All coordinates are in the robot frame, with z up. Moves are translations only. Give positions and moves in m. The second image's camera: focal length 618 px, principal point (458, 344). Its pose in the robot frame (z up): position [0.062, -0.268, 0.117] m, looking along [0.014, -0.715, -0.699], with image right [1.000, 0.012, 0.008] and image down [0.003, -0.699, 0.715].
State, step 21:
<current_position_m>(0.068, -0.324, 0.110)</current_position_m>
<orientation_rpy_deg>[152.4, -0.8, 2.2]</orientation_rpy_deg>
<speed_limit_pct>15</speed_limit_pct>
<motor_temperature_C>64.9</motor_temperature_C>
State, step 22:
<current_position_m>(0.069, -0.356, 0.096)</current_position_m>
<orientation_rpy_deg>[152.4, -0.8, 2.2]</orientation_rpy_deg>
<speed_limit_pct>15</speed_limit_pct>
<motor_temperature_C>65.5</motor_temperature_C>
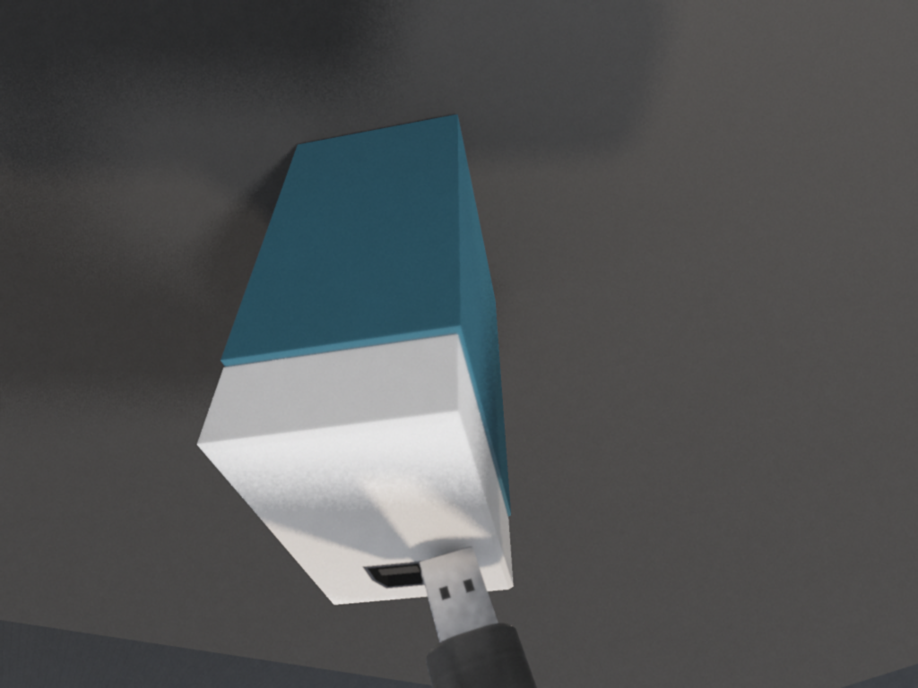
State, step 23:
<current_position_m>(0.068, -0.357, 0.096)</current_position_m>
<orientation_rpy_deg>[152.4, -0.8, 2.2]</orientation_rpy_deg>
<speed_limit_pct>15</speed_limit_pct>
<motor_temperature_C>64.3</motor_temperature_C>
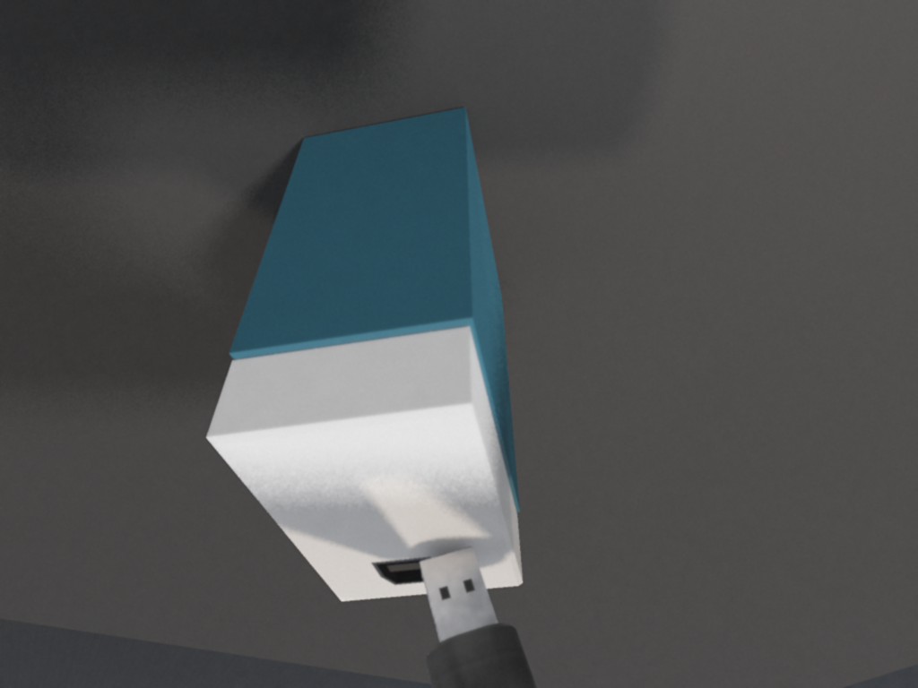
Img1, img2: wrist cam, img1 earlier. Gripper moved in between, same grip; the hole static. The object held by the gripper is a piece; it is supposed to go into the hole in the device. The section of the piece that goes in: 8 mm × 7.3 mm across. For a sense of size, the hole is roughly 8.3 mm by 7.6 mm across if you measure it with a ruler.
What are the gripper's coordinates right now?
(0.068, -0.357, 0.096)

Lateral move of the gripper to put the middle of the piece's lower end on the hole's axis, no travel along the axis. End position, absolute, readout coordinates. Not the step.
(0.062, -0.362, 0.096)
